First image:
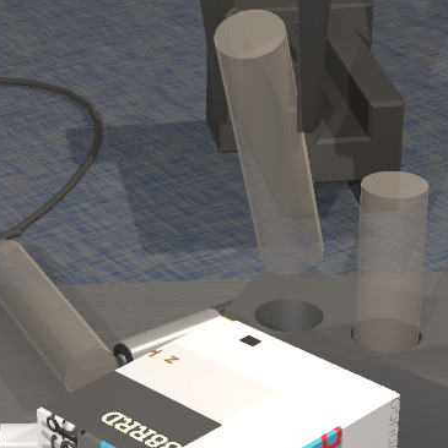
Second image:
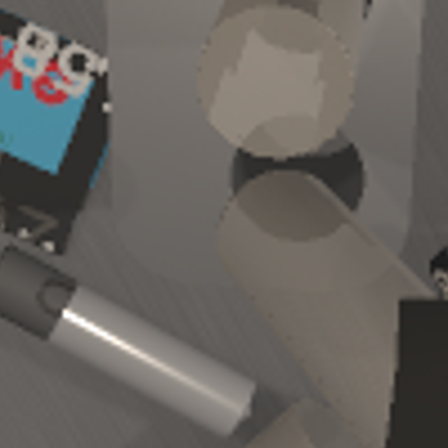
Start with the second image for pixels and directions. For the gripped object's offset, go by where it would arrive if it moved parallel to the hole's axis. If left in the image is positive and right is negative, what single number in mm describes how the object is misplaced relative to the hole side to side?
+1.3 mm
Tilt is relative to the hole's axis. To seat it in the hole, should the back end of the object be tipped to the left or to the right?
left
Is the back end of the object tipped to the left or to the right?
right
